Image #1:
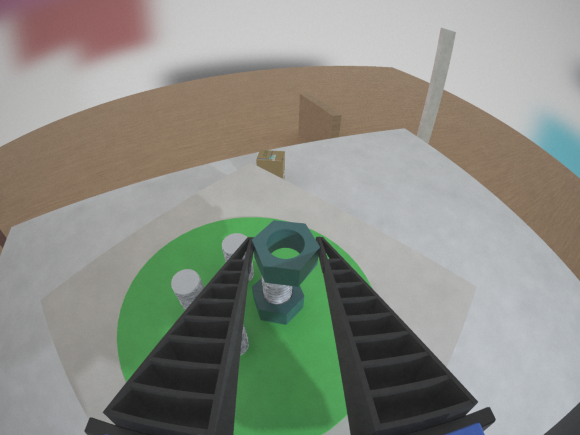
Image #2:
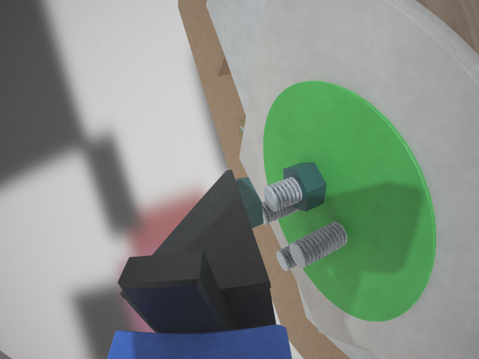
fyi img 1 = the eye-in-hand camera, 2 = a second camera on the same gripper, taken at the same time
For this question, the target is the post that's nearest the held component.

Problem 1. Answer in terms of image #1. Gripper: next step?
Swing the held component's back end 2° farther from the camera, pivoting on its leading end. Move the held component 5.1 mm left. Then push it straight on.
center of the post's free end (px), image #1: (277, 274)
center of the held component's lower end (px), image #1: (285, 261)
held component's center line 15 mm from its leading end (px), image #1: (285, 245)
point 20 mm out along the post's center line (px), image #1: (276, 253)
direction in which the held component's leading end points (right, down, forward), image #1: [-0.02, 0.70, 0.71]
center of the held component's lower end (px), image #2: (251, 199)
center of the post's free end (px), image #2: (269, 199)
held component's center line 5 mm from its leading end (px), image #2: (245, 202)
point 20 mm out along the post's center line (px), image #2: (243, 209)
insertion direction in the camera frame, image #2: [0.92, -0.31, 0.24]
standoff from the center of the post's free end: 13.2 mm
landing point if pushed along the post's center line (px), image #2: (268, 193)
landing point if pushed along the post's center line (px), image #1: (285, 274)
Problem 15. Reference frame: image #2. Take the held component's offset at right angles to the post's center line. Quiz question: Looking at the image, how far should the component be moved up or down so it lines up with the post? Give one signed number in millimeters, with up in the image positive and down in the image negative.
-4.1 mm
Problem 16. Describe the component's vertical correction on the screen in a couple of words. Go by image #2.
Move it down
